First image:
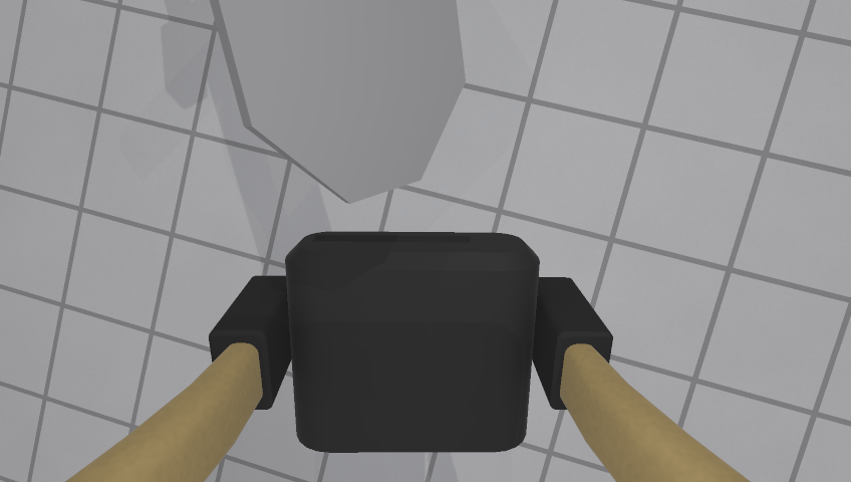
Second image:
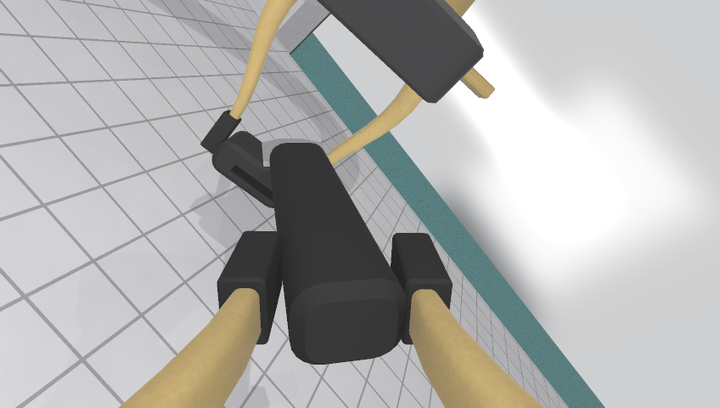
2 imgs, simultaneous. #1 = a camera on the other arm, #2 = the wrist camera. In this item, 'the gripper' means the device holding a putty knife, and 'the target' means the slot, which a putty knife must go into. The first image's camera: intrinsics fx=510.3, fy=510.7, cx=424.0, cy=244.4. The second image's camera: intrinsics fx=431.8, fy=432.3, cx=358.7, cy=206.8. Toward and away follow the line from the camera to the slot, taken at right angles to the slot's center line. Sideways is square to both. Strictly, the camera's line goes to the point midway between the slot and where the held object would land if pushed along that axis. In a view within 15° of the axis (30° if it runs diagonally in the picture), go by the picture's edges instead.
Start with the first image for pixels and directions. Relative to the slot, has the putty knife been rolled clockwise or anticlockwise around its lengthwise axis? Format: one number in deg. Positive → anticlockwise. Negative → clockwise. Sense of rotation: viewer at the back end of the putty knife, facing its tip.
37
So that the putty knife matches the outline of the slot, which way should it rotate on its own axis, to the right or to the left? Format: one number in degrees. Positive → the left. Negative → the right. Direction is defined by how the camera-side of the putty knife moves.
37
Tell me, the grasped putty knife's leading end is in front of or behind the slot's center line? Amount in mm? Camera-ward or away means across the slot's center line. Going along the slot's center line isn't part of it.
27.4 mm in front
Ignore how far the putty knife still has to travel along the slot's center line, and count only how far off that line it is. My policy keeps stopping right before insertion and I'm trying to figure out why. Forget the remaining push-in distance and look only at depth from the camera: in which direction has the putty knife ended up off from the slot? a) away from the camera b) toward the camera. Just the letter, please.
b
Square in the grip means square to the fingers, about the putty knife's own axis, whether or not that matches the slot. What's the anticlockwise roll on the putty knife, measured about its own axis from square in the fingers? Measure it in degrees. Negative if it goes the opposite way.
-1
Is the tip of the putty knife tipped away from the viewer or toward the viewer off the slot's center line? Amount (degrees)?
4 degrees away
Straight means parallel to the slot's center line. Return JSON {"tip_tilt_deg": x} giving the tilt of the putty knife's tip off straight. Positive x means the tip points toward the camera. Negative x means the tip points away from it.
{"tip_tilt_deg": -4}
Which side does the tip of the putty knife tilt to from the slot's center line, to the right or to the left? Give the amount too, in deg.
10 degrees right
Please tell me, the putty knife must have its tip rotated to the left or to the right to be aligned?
To the left.
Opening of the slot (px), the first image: (392, 238)
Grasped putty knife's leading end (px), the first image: (384, 190)
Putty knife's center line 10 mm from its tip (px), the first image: (363, 76)
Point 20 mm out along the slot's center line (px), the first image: (391, 99)
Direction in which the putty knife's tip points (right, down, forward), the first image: [0.15, 0.93, 0.34]
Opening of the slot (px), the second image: (255, 183)
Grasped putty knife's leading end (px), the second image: (289, 139)
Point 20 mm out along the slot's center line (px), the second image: (246, 198)
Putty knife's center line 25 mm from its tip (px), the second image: (295, 156)
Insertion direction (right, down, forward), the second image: [-0.05, -0.33, 0.94]
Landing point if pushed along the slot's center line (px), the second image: (292, 134)
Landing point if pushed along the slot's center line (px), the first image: (385, 313)
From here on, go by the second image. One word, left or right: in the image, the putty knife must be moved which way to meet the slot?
left
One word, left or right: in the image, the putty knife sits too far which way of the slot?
right
